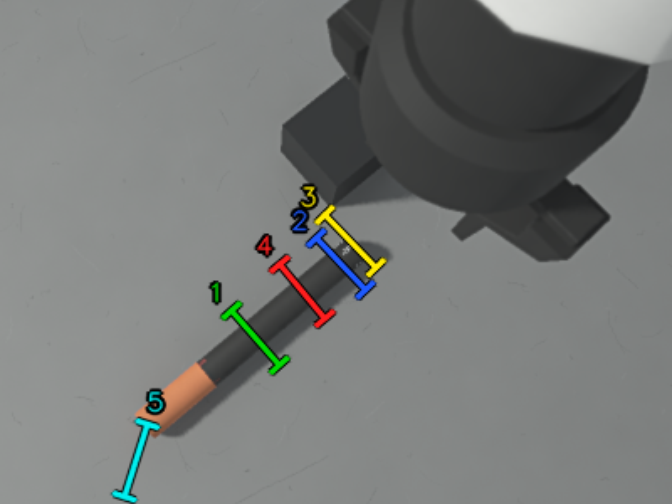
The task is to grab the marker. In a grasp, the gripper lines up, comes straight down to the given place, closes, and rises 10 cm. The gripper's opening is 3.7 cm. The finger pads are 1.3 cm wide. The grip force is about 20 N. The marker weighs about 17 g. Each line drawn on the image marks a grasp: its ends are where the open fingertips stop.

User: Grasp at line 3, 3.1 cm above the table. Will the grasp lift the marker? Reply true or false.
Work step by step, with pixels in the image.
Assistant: Open fingertips: (324, 214) and (376, 267)
Way in: clear.
Between the pads: nothing. They close 1.5 cm short of it.
Answer: false
